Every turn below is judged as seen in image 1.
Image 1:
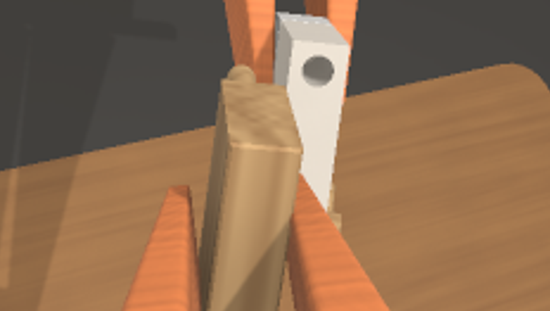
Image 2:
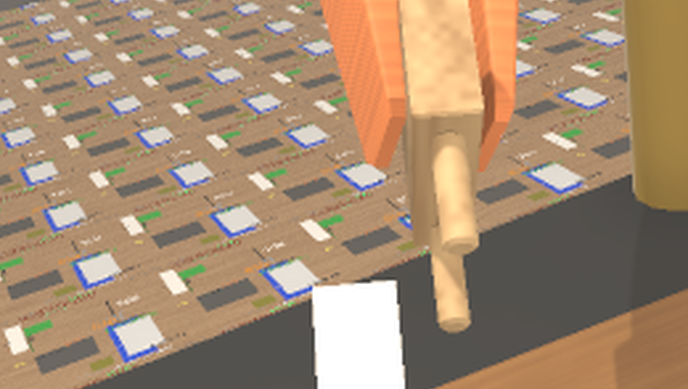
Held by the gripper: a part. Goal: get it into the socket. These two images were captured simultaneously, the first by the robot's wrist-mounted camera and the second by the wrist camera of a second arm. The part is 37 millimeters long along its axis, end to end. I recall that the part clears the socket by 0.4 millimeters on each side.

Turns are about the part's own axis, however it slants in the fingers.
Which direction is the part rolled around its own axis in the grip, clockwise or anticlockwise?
clockwise
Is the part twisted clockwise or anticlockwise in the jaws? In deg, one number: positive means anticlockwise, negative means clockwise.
-12
